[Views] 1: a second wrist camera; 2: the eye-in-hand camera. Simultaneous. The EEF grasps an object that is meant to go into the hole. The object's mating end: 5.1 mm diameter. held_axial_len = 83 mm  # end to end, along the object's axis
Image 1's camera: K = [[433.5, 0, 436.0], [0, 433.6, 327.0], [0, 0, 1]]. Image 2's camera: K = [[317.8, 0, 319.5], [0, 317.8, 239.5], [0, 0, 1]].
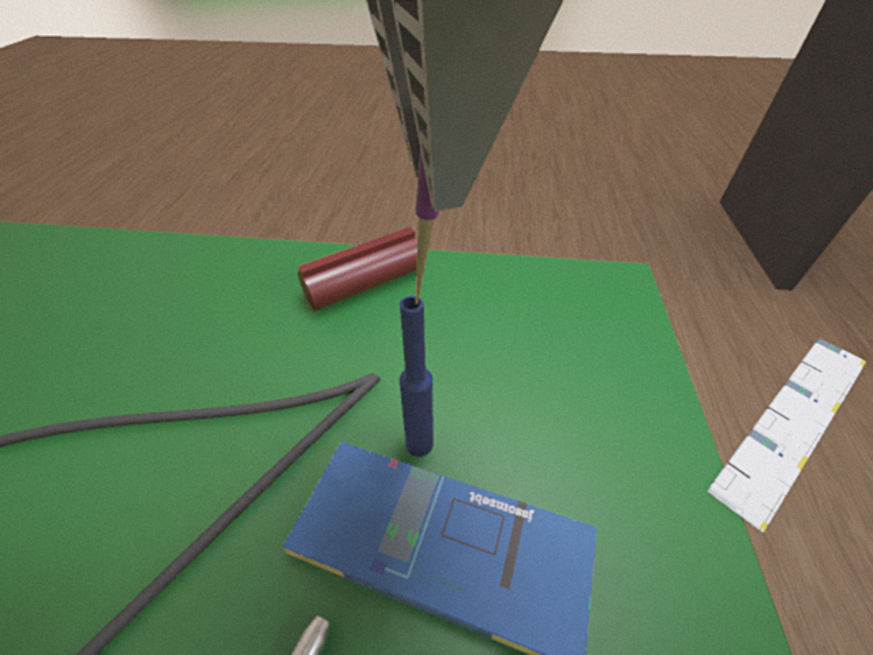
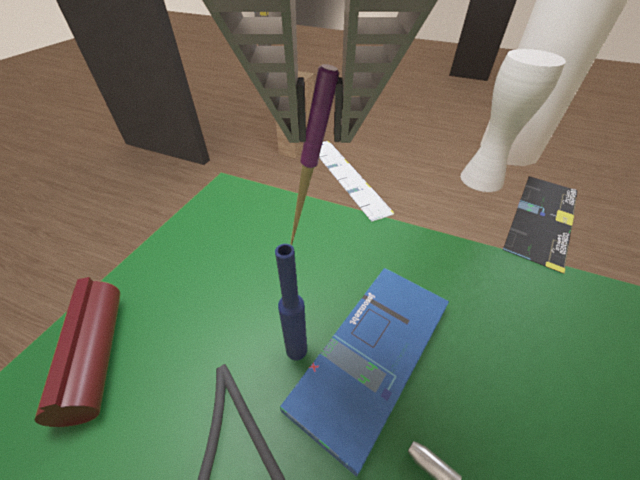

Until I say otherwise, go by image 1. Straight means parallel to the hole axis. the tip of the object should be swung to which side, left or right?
right

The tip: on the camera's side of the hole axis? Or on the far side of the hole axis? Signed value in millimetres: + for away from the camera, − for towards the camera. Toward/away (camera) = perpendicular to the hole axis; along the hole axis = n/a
-3.2

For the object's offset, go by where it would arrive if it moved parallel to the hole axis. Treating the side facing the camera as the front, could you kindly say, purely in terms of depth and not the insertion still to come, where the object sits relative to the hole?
In front of it

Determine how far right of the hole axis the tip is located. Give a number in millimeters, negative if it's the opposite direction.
2.0

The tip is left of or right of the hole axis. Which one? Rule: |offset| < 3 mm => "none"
none

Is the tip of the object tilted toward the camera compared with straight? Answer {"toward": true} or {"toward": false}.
{"toward": false}

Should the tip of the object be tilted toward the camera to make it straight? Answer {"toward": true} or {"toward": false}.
{"toward": true}
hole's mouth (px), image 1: (411, 303)
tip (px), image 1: (416, 302)
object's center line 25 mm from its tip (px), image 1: (421, 260)
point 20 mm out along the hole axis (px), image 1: (409, 264)
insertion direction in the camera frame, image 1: [0.00, 0.69, 0.72]
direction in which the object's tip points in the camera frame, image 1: [-0.10, 0.54, 0.84]
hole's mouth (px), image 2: (284, 250)
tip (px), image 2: (291, 244)
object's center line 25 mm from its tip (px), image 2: (299, 205)
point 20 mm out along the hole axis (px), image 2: (281, 221)
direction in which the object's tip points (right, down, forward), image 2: [-0.21, 0.71, 0.68]
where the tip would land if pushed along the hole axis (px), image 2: (291, 248)
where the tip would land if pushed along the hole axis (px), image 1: (417, 308)

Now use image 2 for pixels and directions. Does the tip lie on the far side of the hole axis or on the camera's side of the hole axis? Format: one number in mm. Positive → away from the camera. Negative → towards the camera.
0.7
